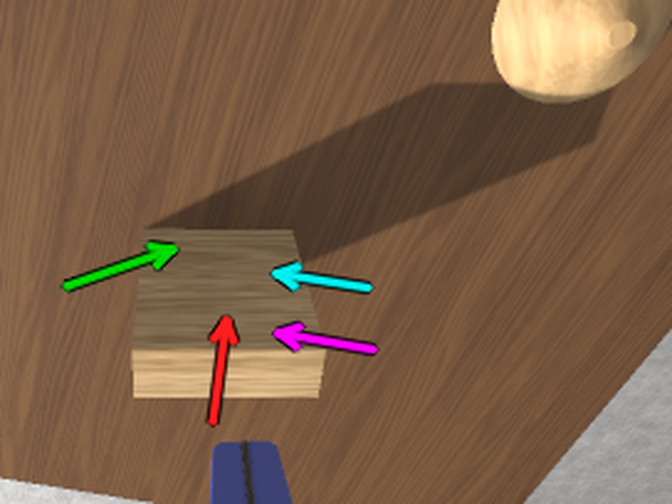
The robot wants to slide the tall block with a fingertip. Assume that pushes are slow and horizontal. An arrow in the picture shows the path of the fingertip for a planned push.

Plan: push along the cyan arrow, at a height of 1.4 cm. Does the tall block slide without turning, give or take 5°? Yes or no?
Yes
